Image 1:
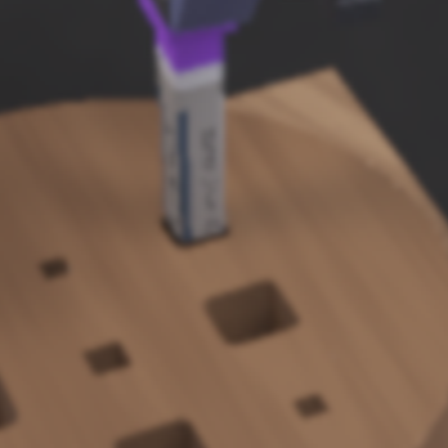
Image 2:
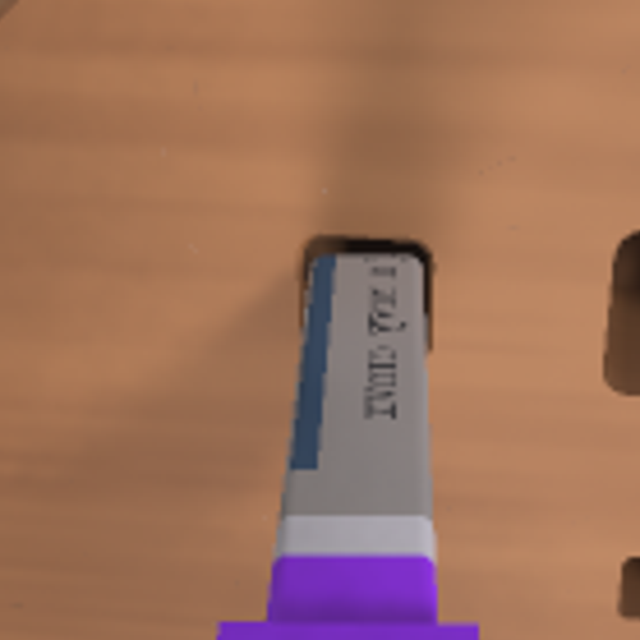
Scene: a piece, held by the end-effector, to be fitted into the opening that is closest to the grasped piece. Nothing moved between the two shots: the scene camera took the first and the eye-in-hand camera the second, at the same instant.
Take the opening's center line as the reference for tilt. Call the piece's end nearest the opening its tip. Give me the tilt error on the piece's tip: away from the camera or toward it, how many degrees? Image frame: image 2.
Away from the camera, 2.9°
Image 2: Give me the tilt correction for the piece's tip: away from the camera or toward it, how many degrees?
Toward the camera, 2.9°
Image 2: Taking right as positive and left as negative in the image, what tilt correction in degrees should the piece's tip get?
7.0°
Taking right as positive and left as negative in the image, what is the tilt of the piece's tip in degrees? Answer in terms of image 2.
-7.0°
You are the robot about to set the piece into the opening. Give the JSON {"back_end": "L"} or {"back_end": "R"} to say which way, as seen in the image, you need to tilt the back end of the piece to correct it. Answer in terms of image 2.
{"back_end": "L"}
